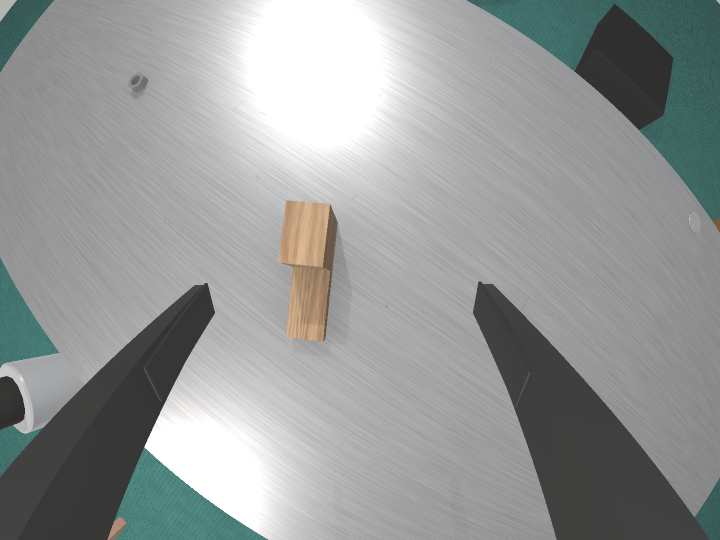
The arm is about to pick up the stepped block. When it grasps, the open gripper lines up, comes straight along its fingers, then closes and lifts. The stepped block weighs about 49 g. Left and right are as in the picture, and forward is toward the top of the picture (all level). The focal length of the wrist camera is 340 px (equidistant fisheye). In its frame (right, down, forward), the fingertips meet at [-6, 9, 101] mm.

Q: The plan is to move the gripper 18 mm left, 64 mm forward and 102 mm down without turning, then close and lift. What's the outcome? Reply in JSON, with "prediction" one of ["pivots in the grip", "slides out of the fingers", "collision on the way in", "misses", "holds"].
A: {"prediction": "slides out of the fingers"}

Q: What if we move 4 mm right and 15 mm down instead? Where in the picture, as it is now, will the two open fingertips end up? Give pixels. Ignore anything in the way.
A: [238, 297] and [471, 296]

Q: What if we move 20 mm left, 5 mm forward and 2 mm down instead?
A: [164, 283] and [411, 283]

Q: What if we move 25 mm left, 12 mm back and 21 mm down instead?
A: [180, 326] and [389, 330]

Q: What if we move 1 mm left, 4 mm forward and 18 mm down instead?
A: [229, 285] and [456, 284]

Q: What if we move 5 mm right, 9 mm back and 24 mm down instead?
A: [251, 320] and [468, 319]

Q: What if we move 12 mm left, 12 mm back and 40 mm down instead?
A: [226, 322] and [418, 323]

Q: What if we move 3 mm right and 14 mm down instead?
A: [235, 297] and [470, 296]

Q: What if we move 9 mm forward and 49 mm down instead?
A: [258, 276] and [440, 275]
